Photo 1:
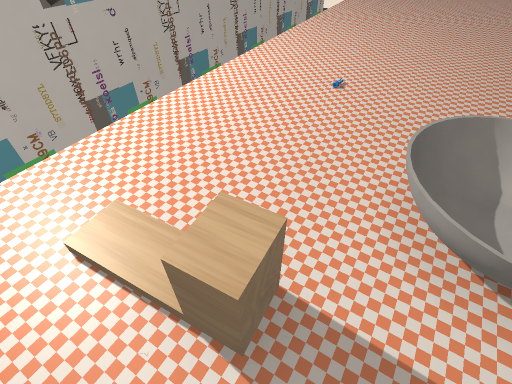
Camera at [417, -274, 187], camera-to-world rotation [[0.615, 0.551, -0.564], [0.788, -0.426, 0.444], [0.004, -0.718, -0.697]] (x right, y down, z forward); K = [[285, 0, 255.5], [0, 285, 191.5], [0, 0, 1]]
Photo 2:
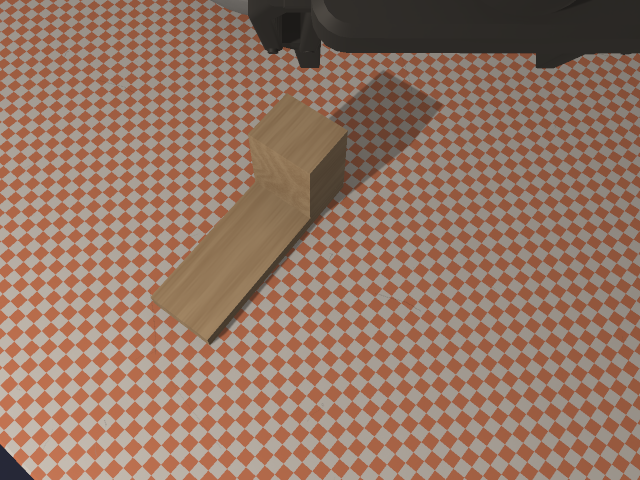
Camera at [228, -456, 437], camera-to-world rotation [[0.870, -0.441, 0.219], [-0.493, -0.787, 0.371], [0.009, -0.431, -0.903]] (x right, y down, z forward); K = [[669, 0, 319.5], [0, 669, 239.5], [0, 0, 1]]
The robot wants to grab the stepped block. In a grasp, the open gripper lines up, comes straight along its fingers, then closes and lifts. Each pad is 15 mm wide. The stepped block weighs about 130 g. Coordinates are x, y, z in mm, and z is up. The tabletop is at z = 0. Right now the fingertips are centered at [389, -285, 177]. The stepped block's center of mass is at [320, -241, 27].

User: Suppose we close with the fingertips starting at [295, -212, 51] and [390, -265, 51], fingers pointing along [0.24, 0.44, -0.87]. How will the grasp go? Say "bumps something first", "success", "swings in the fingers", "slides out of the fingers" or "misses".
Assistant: success
